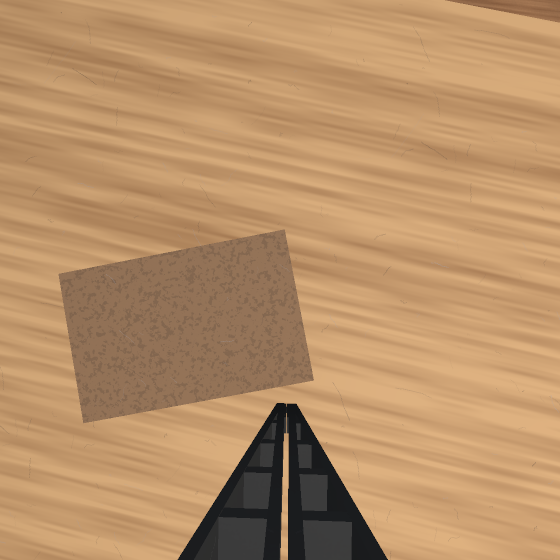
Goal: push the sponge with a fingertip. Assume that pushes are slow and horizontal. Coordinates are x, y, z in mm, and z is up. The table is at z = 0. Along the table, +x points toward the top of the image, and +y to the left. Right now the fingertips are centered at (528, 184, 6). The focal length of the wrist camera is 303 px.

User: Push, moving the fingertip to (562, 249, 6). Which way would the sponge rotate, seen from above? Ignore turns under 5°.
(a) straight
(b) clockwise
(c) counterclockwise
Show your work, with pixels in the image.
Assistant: The push goes from (286, 410) to (158, 342).
In the image, it goes mostly left.
The center of mass is at (194, 322). Projected to the push's height, it's at (199, 320).
The push's line passes below the center of mass.
Pushing left, below the center of mass, turns it clockwise.
Answer: b
